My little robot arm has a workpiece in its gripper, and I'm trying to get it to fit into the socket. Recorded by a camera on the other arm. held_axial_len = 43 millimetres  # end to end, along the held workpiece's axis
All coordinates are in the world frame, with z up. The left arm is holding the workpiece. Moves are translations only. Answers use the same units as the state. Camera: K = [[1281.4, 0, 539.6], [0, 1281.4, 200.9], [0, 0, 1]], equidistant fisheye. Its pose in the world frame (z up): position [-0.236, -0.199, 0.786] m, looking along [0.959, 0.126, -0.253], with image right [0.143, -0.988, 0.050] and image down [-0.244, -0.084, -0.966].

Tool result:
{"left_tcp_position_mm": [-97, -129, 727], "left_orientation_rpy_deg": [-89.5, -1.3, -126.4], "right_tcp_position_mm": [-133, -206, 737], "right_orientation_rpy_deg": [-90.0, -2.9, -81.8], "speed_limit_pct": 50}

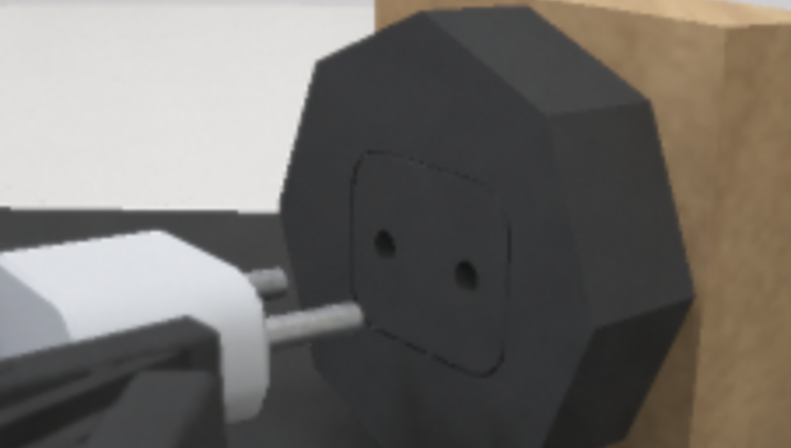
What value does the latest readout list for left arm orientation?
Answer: [-89.5, -1.3, -126.4]

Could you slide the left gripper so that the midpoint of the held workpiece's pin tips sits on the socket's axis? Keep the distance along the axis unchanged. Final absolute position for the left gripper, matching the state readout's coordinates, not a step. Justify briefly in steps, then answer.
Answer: Now at [-97, -129, 727]
Move by [0, 0, 2]
x: -97 + 0 = -97
y: -129 + 0 = -129
z: 727 + 2 = 729
=> [-97, -129, 729]
